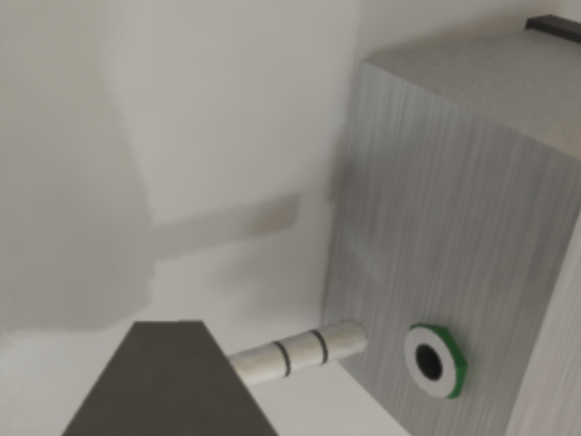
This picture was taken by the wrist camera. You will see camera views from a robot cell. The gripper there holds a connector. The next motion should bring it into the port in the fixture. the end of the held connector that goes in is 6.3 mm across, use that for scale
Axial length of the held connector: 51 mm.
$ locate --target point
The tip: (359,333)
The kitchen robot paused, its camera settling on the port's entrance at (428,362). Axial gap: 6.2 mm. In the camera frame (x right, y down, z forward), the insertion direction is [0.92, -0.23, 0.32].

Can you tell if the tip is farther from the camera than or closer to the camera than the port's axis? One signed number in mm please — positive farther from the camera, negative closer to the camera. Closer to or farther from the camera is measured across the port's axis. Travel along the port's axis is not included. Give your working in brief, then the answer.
Tip at (359,333), port at (428,362)
Gap along the axis ≈ 6.2 mm
Pushed straight in, it lands at (387,324)
Its miss has a component of 24.2 px farther from the camera
Scale that way ≈ 3.39 px/mm
Offset = 24.2 / 3.39 = 7.1 mm
Answer: 7.1

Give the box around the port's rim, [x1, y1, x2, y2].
[415, 343, 442, 381]

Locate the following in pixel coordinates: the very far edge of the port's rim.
(417,365)

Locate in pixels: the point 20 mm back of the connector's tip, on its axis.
(263,364)

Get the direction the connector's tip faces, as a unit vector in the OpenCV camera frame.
[0.92, -0.23, 0.32]

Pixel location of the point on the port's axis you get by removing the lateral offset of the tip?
(399,372)

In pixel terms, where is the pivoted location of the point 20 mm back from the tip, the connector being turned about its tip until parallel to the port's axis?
(263,364)

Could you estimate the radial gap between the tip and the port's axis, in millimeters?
11.1 mm
